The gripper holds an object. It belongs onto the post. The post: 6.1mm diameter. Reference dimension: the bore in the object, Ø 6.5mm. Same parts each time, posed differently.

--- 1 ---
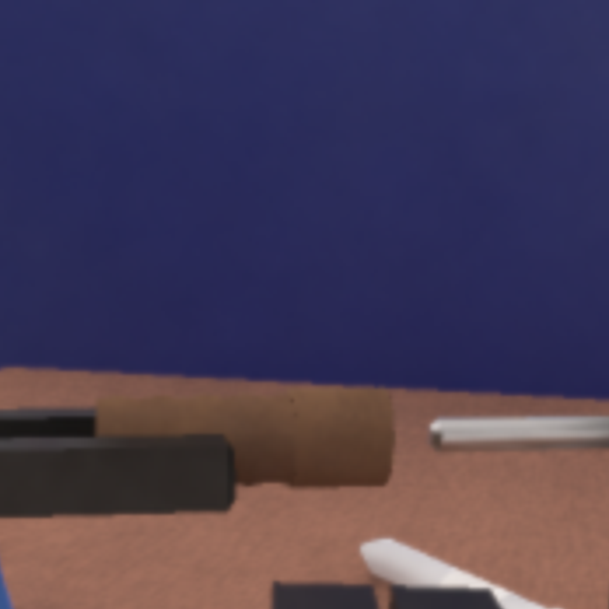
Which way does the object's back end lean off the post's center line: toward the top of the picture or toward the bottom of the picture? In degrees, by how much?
0°

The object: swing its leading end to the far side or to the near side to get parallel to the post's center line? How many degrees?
0°
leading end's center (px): (384, 437)
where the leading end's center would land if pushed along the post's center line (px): (430, 436)

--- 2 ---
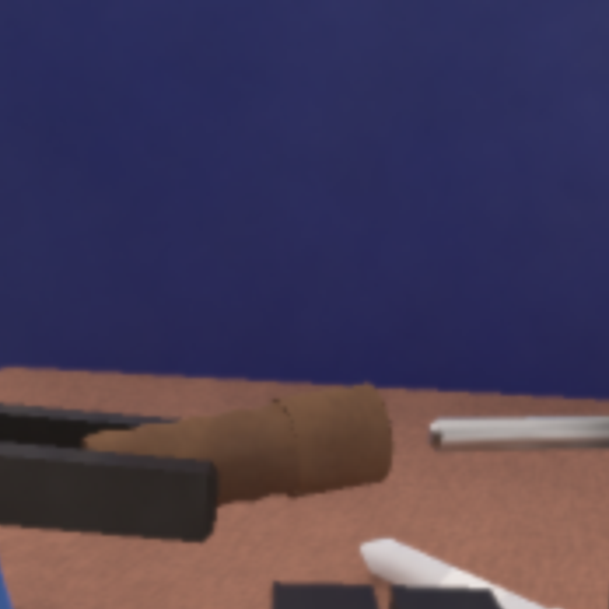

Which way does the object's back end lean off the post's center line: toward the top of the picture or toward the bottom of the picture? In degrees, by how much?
8° down

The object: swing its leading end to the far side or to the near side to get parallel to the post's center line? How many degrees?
9° to the near side
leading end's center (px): (374, 433)
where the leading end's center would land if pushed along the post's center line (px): (432, 431)

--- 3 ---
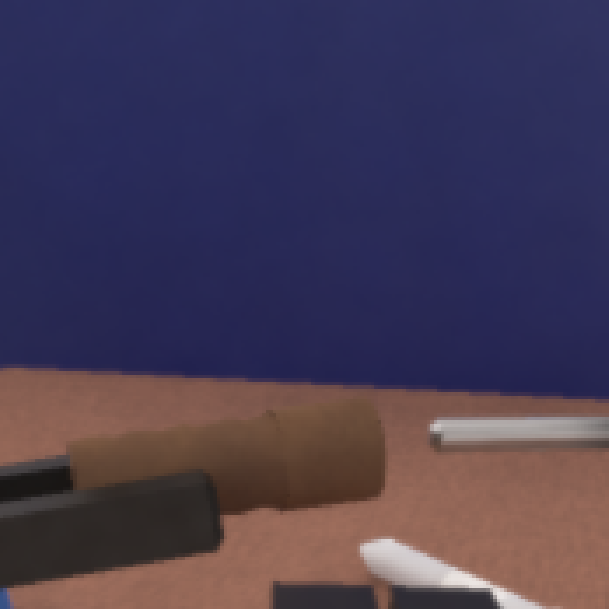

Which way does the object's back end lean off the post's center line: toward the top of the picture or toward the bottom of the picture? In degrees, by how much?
6° down

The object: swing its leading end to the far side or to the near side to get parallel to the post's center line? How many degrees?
6° to the near side
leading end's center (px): (371, 447)
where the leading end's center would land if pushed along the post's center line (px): (441, 446)

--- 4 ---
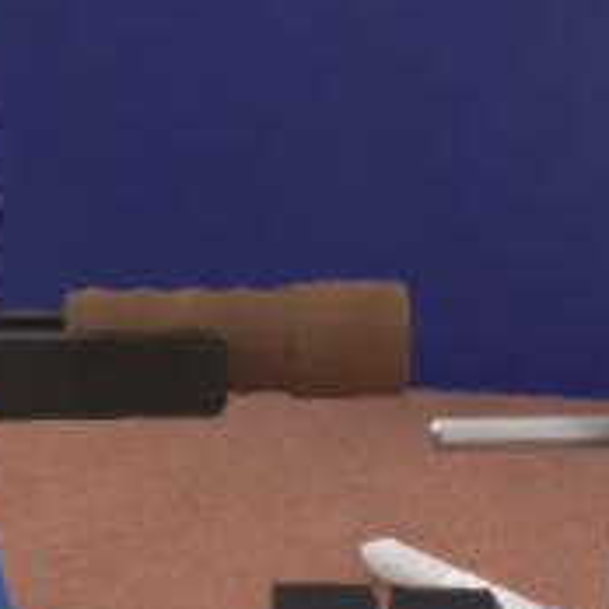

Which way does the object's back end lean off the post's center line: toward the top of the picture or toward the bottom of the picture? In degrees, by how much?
0°

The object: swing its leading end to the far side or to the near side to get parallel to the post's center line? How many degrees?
3° to the far side
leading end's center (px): (400, 340)
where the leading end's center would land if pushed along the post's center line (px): (470, 339)

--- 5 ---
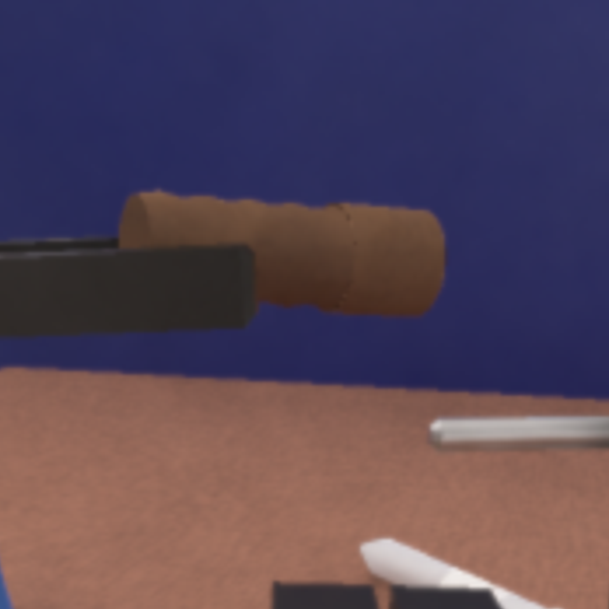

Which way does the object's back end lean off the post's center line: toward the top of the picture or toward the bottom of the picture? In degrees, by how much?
2° up

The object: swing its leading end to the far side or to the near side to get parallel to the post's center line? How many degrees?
18° to the near side
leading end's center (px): (419, 264)
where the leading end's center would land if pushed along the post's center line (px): (438, 264)

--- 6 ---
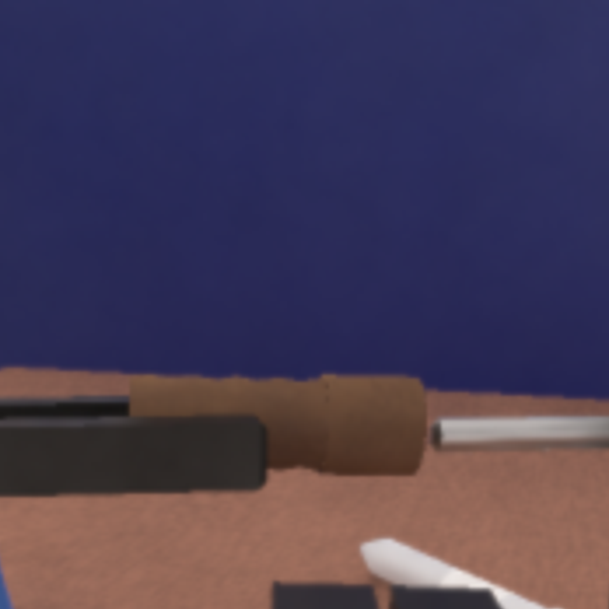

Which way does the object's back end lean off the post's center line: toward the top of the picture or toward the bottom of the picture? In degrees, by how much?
2° up

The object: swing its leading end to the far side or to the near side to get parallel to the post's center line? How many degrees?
0°
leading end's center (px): (415, 427)
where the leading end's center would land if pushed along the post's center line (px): (430, 426)
